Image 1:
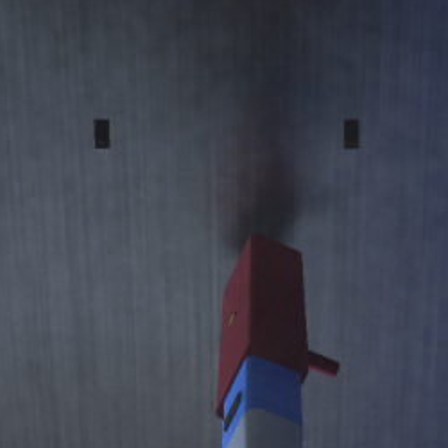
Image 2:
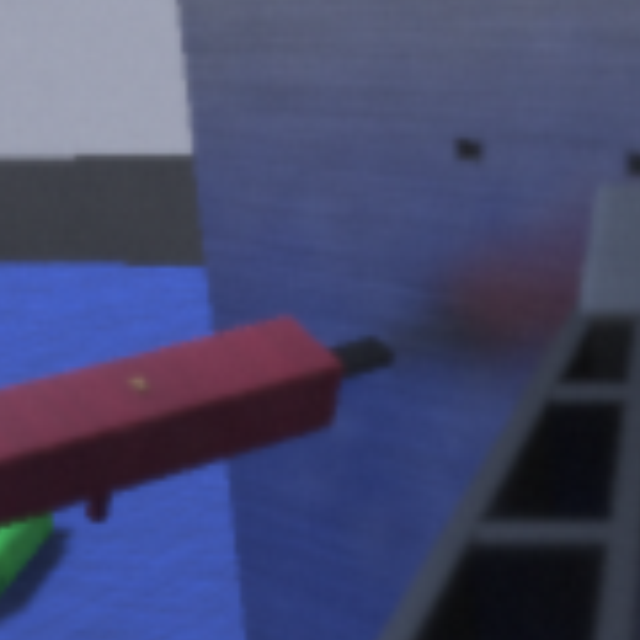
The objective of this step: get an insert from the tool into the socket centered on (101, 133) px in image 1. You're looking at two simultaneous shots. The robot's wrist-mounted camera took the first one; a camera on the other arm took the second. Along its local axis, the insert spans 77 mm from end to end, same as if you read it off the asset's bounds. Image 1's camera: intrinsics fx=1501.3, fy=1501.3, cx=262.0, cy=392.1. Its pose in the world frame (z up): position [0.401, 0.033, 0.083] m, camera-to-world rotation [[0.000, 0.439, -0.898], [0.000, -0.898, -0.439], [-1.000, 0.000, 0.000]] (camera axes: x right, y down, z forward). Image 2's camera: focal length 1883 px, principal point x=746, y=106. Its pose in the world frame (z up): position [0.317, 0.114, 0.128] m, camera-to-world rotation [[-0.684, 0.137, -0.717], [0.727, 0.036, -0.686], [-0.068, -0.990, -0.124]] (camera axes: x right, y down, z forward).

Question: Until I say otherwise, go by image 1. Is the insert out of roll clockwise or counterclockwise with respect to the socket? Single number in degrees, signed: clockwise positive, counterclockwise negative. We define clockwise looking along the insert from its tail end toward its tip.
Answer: 24.0
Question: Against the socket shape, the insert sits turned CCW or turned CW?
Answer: CW
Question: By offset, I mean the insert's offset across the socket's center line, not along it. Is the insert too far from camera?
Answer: Yes
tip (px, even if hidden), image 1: x=262, y=251
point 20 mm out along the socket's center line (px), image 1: x=85, y=181
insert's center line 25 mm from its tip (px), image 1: x=262, y=325
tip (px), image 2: x=383, y=350
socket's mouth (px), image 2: x=468, y=150
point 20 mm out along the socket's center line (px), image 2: x=280, y=187
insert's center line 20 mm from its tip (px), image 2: x=202, y=401
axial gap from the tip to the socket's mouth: 0 mm
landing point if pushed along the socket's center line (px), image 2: x=384, y=350
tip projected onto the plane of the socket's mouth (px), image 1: x=262, y=250
